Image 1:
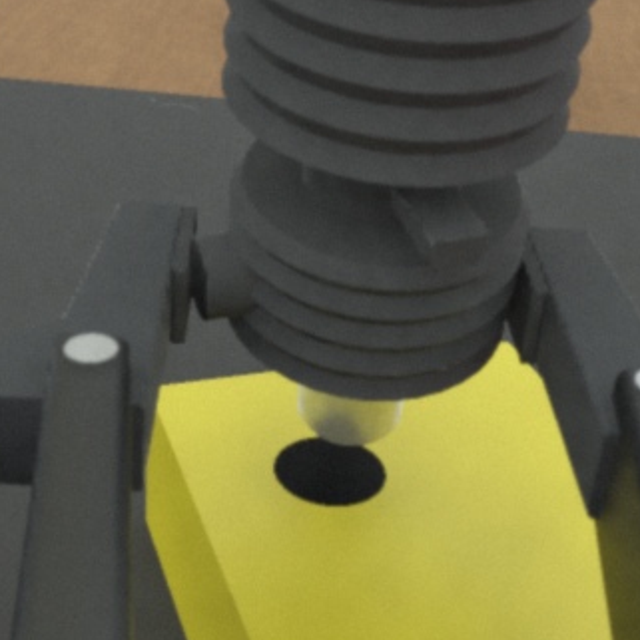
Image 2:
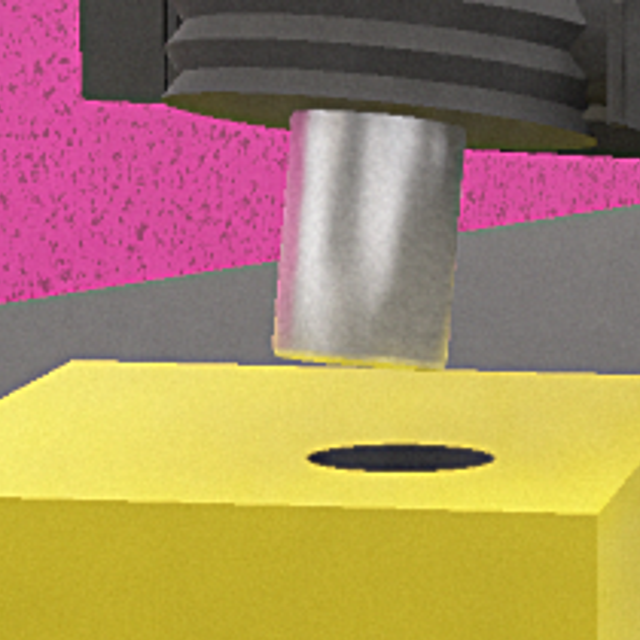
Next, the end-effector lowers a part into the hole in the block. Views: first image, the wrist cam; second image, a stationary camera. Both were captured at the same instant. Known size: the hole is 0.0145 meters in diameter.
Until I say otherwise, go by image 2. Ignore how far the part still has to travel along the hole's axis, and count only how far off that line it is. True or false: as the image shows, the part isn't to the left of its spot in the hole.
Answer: False

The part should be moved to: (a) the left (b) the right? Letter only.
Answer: b

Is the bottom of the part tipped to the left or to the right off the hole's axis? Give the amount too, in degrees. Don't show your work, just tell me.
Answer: left, 5°

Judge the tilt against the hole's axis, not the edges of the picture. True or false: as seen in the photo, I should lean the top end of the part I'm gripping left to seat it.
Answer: True

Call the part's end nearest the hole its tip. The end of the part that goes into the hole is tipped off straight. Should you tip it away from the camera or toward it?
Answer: away

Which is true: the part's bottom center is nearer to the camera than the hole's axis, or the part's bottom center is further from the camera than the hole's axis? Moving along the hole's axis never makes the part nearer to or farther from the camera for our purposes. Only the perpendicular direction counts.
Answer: nearer

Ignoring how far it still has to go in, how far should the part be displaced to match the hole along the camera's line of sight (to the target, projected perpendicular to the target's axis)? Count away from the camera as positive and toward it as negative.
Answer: +1.8 mm

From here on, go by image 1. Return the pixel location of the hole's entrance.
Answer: (329, 470)

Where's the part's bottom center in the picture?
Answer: (348, 408)

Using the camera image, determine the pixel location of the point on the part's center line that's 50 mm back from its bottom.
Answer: (397, 65)

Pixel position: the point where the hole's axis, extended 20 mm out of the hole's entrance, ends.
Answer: (343, 336)

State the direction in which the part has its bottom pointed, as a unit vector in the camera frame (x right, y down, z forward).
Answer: [-0.06, 0.79, 0.61]

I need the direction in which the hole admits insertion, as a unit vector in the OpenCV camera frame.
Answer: [-0.06, 0.89, 0.44]

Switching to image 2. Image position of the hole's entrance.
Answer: (401, 458)

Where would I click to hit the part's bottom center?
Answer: (359, 363)

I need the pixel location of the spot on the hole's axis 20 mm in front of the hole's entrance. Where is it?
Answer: (399, 195)

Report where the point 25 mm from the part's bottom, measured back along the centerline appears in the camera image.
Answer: (387, 31)

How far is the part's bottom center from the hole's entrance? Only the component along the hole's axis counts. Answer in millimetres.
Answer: 7.5 mm

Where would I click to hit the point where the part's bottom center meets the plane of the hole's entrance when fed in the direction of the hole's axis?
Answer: (359, 461)

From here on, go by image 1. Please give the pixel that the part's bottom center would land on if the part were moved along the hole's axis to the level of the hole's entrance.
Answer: (343, 456)

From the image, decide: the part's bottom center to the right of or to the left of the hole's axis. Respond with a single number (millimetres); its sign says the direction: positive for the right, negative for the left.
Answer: 1.6
